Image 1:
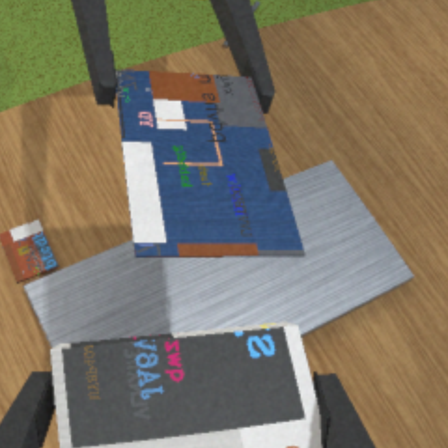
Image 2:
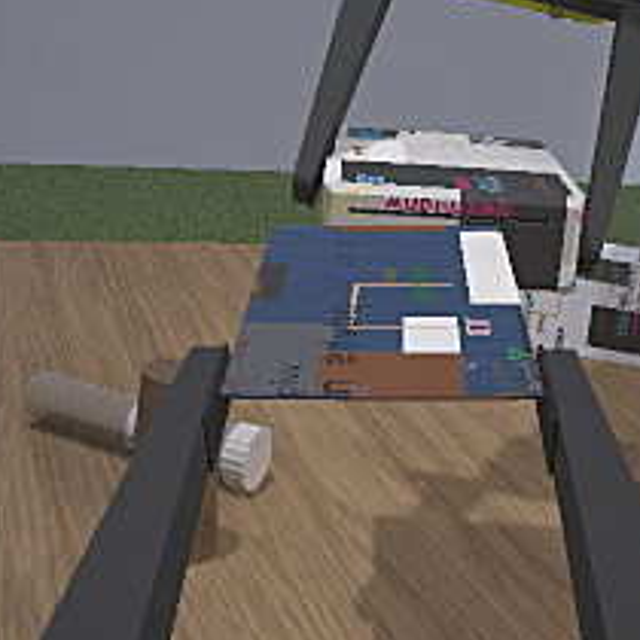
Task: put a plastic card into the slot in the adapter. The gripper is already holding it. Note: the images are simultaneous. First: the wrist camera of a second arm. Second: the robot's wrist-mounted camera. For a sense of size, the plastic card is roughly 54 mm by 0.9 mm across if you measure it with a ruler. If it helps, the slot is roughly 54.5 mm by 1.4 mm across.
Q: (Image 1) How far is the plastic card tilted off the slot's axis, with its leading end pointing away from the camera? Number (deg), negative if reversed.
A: -4
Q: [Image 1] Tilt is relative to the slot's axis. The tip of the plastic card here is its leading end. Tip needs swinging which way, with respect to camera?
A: Away from the camera.
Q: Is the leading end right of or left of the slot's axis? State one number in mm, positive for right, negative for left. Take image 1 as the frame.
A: 18.4
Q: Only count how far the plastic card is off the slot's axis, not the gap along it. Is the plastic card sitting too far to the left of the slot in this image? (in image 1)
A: No
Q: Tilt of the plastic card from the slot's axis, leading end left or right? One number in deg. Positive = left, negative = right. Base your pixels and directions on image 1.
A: 1
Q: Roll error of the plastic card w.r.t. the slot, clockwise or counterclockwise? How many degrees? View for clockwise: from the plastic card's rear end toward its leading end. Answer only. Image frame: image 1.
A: counterclockwise, 4 degrees
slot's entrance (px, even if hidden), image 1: (176, 339)
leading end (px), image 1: (223, 256)
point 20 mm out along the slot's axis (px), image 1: (165, 278)
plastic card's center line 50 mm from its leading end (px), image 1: (198, 138)
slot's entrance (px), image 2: (452, 216)
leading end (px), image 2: (386, 226)
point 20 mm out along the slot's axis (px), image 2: (459, 238)
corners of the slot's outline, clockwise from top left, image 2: (352, 207), (551, 220), (551, 225), (352, 213)
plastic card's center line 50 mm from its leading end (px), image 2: (384, 310)
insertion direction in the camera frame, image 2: [-0.04, -0.26, 0.96]
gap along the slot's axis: 24.2 mm
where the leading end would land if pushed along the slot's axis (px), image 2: (384, 201)
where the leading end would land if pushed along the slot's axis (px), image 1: (239, 328)
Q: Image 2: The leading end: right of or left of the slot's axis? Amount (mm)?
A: left, 16.8 mm
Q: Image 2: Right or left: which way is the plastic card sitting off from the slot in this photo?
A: left
